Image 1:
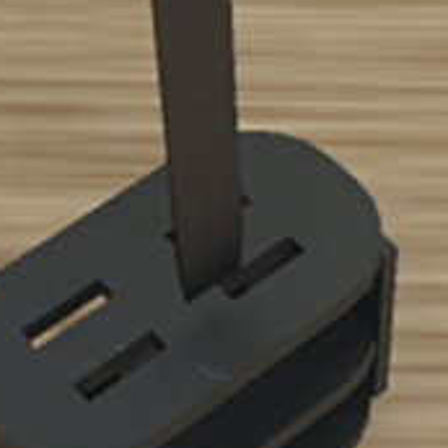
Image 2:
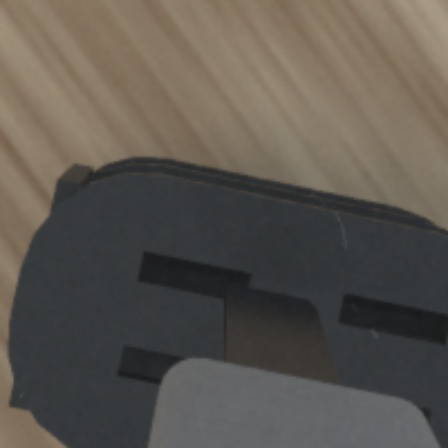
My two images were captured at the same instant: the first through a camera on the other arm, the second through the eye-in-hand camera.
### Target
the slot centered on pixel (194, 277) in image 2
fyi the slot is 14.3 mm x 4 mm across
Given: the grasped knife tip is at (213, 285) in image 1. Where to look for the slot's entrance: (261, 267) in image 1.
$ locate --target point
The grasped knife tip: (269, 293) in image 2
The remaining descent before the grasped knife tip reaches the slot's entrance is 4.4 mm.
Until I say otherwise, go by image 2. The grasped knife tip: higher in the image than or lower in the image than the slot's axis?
lower
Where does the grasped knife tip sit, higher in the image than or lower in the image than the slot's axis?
lower
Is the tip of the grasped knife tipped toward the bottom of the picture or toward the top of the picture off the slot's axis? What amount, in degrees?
2 deg up
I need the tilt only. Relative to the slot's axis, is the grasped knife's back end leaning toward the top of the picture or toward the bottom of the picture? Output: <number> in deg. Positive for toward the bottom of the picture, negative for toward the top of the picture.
2
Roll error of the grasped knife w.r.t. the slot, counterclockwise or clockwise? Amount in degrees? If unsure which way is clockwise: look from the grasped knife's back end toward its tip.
0 deg
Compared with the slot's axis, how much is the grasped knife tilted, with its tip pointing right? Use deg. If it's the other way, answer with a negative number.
2
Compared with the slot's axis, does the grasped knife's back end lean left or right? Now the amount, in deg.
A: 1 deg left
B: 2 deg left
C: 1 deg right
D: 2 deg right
B
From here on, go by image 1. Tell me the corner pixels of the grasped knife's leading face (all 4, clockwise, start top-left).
(184, 302), (238, 265), (241, 267), (187, 304)
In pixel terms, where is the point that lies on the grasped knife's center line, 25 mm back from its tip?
(204, 164)
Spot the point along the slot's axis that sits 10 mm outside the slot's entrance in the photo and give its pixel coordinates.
(260, 224)
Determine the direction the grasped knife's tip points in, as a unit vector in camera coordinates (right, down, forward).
[0.01, 0.63, 0.78]
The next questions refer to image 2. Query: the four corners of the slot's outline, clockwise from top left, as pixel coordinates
(143, 250), (252, 273), (245, 303), (137, 281)
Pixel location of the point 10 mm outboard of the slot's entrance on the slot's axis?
(195, 286)
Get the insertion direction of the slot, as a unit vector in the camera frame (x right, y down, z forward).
[-0.04, 0.02, 1.00]
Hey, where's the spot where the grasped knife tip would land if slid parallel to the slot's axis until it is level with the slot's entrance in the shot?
(267, 289)
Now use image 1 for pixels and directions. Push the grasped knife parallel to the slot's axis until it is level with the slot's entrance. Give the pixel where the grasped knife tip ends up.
(214, 303)
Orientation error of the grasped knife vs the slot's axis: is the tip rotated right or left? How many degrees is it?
0 deg
